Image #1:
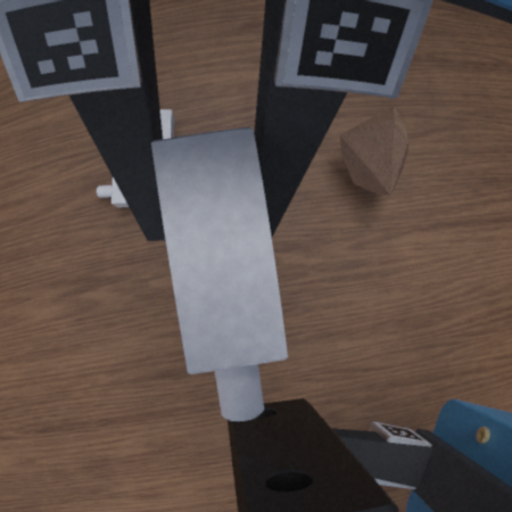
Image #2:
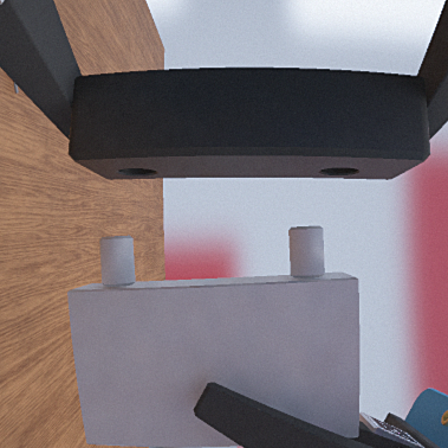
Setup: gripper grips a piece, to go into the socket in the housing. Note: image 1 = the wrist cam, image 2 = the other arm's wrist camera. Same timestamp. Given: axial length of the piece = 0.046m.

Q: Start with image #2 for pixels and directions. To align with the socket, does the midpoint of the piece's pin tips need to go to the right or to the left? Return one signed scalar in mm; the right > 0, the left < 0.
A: +5.8
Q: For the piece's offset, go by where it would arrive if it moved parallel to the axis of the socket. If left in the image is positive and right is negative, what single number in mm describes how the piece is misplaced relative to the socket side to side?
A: +5.8 mm
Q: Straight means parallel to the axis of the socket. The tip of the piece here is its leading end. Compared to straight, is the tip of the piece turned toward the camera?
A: Yes
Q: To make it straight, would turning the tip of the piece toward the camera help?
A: No
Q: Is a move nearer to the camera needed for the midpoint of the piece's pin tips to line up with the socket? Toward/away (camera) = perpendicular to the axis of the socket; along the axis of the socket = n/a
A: Yes
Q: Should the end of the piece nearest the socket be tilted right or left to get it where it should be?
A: right
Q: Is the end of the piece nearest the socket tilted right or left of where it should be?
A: left
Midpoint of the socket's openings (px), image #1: (272, 439)
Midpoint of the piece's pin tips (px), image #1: (236, 383)
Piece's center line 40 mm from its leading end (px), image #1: (208, 201)
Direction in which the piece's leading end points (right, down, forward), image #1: [0.15, 0.97, 0.17]
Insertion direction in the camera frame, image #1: [0.11, 0.99, 0.12]
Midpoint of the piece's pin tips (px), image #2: (209, 231)
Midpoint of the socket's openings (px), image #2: (237, 170)
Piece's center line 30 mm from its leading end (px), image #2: (217, 368)
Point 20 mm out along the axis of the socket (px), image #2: (237, 271)
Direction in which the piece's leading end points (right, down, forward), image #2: [-0.05, -1.00, -0.03]
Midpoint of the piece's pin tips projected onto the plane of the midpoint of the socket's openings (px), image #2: (209, 176)
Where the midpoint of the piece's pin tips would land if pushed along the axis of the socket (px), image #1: (241, 433)
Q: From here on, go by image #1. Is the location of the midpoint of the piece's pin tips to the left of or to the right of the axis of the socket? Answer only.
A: Left
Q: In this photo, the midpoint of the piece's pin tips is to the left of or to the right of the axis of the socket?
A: Left
